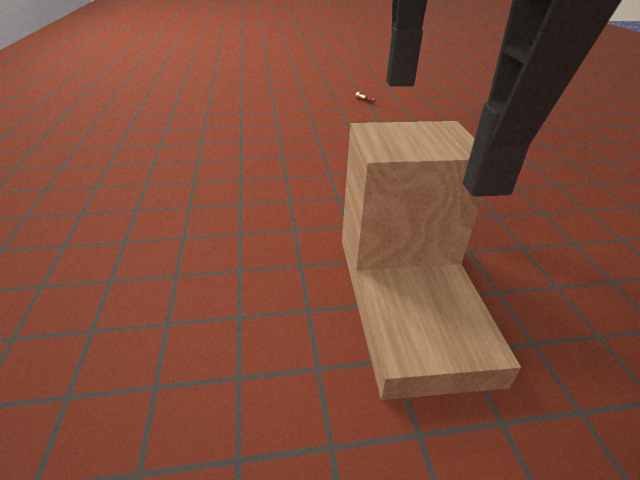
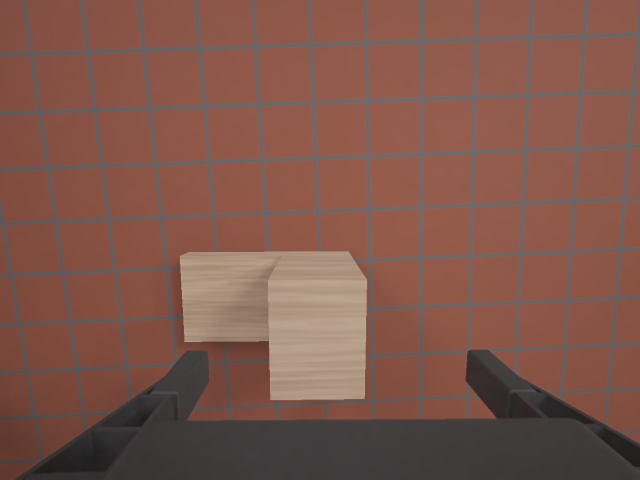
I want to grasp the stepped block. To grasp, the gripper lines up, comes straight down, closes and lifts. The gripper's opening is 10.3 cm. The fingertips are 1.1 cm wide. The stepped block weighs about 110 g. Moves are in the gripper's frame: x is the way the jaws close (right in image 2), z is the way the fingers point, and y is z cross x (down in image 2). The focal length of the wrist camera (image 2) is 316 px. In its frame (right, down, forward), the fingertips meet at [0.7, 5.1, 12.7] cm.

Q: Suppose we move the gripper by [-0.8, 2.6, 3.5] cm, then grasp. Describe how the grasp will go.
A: The fingers miss it, and close on air.

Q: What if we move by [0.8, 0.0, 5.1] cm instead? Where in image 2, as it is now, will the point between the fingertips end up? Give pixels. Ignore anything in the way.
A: [346, 318]

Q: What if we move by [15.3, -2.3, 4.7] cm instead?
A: [610, 280]

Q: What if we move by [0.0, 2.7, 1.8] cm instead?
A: [334, 401]

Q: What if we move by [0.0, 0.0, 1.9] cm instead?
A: [335, 344]

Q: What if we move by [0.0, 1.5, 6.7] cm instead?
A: [329, 332]

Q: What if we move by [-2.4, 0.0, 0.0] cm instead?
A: [277, 366]

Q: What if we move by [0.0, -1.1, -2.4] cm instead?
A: [344, 374]

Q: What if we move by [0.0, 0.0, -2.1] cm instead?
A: [343, 399]
